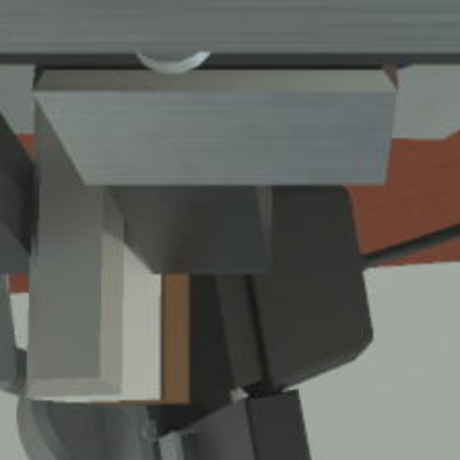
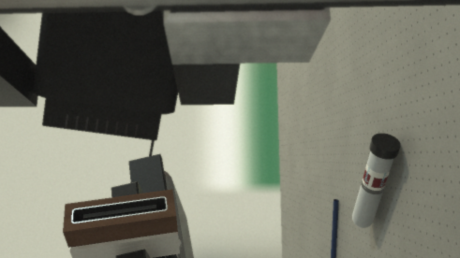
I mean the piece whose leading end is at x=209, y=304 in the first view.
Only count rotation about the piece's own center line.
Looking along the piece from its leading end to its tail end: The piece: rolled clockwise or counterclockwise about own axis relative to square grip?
clockwise
